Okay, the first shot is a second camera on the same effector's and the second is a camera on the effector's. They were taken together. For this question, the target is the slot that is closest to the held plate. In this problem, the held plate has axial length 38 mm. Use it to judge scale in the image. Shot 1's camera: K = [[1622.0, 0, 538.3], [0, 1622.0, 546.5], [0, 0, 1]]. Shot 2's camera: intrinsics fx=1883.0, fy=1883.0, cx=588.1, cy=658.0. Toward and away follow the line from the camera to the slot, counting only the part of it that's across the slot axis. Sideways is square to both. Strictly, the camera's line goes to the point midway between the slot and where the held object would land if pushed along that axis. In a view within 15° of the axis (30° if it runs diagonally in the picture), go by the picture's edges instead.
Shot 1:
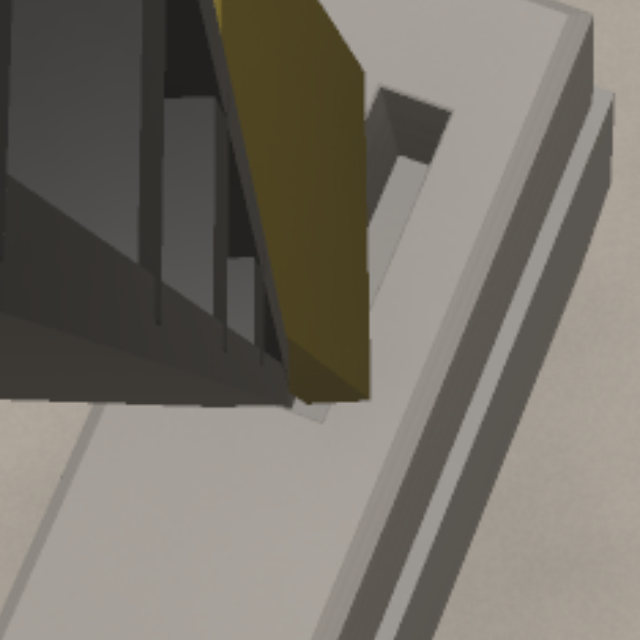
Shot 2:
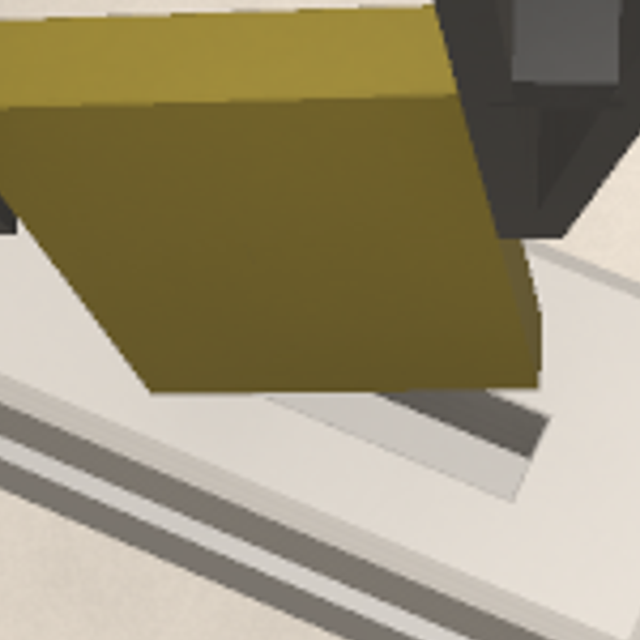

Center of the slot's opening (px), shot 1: (351, 250)
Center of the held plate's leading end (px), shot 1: (336, 237)
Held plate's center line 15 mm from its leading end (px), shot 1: (285, 182)
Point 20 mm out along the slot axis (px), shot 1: (314, 158)
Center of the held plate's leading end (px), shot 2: (346, 358)
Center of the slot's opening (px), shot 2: (346, 380)
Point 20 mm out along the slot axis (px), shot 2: (299, 283)
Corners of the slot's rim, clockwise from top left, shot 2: (185, 264), (548, 416), (511, 499), (145, 344)
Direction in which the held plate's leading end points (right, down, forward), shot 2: [0.09, 0.28, 0.95]
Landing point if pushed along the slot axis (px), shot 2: (351, 368)
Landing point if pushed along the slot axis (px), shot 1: (340, 246)

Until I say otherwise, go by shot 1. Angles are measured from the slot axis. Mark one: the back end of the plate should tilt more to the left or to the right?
right

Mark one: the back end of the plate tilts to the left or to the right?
left

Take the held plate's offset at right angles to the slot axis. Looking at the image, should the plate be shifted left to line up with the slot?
No

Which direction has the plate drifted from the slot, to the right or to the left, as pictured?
It has drifted to the left.

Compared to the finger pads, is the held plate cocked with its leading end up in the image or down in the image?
Up

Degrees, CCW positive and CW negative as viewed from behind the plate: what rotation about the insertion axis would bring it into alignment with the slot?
-23°

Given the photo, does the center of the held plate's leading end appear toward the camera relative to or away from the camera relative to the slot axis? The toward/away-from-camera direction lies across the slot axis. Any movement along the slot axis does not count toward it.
Away
